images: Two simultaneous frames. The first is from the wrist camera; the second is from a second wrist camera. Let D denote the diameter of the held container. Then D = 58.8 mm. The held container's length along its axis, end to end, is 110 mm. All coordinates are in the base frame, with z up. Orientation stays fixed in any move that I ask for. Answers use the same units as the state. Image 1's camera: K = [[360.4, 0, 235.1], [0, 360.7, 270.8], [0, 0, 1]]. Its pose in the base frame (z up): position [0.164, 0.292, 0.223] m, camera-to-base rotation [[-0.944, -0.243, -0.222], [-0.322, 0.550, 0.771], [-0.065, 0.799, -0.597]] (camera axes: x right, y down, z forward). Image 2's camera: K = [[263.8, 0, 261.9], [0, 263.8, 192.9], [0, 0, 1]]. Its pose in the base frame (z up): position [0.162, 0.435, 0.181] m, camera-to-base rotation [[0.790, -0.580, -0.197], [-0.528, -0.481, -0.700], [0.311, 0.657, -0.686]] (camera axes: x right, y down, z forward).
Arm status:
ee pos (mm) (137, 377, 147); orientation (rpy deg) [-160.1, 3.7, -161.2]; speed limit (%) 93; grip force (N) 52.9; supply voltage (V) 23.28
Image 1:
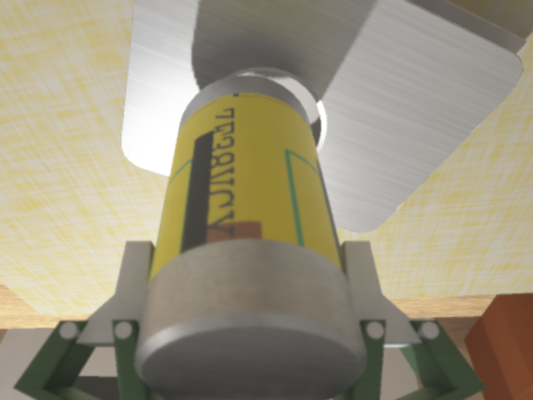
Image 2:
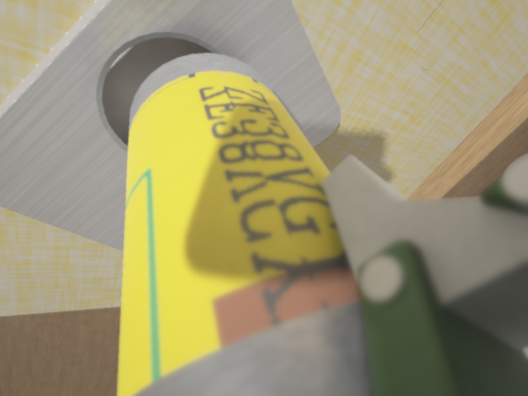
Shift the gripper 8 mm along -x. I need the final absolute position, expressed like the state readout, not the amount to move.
(129, 377, 147)
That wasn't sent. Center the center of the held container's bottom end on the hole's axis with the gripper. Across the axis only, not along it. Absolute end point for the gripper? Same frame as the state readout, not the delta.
(128, 382, 147)
